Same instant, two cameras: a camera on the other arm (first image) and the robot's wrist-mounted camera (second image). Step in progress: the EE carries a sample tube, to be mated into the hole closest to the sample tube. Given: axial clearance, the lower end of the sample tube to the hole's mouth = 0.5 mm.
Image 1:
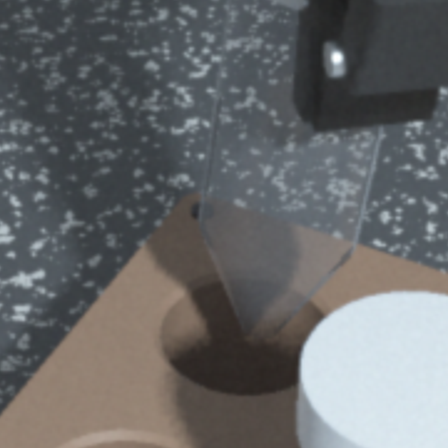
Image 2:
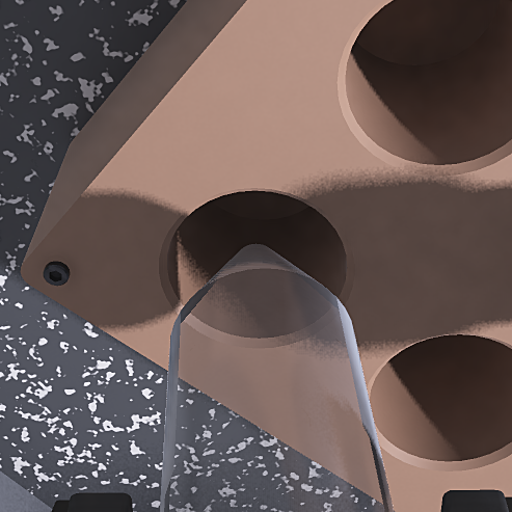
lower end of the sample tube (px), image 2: x=255, y=261
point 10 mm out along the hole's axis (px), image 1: x=248, y=288
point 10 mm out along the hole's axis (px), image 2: x=254, y=308
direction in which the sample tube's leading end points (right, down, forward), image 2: [-0.04, -0.41, 0.91]
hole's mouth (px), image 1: x=246, y=330
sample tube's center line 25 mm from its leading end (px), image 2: x=262, y=349
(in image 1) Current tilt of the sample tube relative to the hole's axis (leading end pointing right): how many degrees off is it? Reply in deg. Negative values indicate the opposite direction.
-5
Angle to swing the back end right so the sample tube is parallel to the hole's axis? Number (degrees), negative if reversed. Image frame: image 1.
-5
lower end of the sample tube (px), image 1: x=260, y=325
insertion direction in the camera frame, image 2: [0.03, -0.48, 0.88]
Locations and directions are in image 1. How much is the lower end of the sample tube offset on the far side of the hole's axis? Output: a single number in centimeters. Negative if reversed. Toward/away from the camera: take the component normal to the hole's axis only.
0.08
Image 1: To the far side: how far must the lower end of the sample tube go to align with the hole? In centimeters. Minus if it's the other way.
-0.08
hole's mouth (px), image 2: x=256, y=271
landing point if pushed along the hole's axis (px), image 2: x=255, y=259
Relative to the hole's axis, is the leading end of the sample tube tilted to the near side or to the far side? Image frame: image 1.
far side
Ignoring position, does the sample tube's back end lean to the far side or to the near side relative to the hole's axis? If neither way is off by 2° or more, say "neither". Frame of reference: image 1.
near side
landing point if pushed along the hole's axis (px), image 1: x=260, y=327
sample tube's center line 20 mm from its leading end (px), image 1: x=275, y=244
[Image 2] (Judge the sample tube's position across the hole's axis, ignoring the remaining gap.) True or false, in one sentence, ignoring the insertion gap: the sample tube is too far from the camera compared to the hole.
False, it is not too far from the camera.
